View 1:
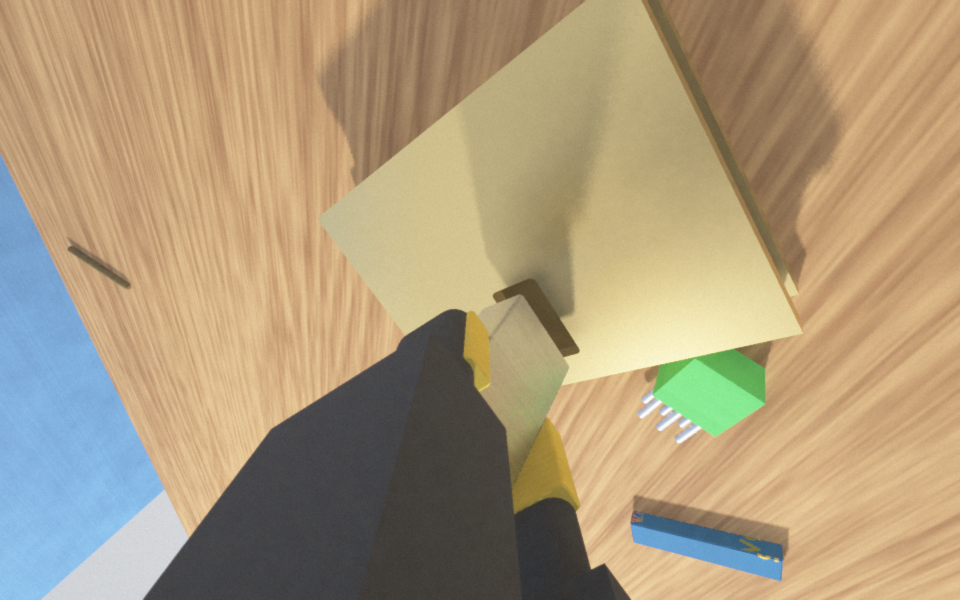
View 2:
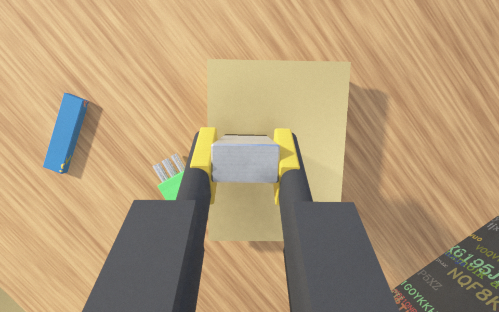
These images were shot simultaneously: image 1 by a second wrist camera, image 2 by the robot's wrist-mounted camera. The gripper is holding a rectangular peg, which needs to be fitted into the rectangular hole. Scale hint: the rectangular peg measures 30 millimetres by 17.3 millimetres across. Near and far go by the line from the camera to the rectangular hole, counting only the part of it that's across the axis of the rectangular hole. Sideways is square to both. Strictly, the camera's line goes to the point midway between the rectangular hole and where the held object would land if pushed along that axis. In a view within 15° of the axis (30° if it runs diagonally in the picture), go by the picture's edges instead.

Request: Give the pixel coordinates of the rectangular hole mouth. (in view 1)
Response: (535, 323)

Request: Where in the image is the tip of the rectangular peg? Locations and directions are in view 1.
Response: (526, 337)

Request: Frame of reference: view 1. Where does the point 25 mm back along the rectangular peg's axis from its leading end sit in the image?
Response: (494, 388)

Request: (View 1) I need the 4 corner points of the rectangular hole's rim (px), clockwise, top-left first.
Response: (490, 294), (533, 276), (581, 352), (537, 364)

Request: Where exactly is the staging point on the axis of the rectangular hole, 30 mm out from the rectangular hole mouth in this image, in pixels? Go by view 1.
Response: (499, 381)

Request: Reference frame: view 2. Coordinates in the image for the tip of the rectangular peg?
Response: (245, 148)

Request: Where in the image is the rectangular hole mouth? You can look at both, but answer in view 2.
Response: (245, 147)

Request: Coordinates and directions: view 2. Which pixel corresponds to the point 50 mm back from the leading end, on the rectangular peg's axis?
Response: (245, 160)

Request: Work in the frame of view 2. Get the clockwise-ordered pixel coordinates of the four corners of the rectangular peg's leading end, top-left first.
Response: (224, 136), (267, 137), (266, 160), (224, 159)

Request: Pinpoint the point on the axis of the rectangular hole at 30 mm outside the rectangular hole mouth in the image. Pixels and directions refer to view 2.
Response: (245, 153)

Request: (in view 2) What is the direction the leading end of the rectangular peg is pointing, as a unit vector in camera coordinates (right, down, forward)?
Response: [-0.01, -0.14, 0.99]

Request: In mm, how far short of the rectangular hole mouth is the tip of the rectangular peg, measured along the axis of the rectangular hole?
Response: 8.1 mm

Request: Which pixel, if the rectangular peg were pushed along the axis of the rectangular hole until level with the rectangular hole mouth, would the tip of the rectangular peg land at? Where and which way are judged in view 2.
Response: (245, 147)

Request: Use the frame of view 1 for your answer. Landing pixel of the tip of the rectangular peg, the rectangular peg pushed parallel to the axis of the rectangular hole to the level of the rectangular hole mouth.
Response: (535, 323)
